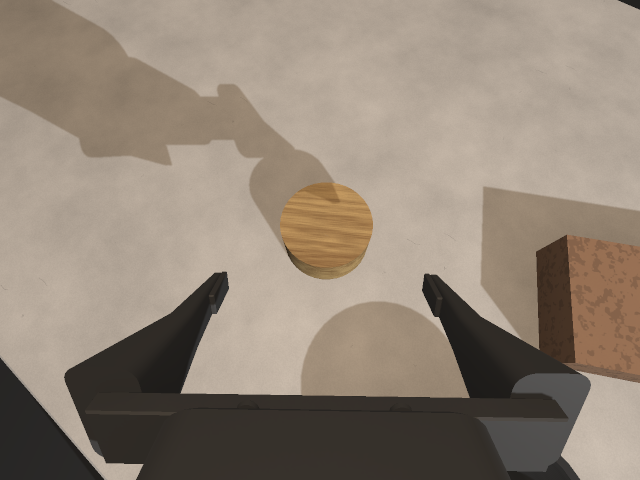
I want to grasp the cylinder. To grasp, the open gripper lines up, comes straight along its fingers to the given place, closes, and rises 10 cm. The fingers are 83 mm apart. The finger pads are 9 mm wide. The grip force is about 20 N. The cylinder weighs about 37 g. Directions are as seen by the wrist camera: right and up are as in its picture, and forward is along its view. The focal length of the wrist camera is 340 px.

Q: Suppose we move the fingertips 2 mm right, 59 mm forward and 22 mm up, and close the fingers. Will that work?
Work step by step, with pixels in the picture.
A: Open fingertips: (257, 231) and (395, 232)
Their height above the table: 19 mm
Way in: clear.
The fingers overlap it by 15 mm from their tips.
Width at the pads: 53 mm
Once gripped, the pads press on it head-on.
Weight: about 37 g
Center of mass: (326, 231)
The pads can hold that.
Answer: Yes.

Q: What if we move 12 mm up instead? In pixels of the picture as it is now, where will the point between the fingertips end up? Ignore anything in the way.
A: (325, 253)

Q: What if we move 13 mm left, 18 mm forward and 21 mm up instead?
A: (298, 231)

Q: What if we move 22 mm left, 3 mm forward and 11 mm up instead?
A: (273, 254)

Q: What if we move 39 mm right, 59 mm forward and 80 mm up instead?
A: (388, 135)

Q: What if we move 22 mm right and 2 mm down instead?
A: (376, 285)

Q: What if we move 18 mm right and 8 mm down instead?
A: (366, 299)

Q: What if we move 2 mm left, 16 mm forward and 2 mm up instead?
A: (320, 273)

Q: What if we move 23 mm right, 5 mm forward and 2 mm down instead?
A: (377, 283)
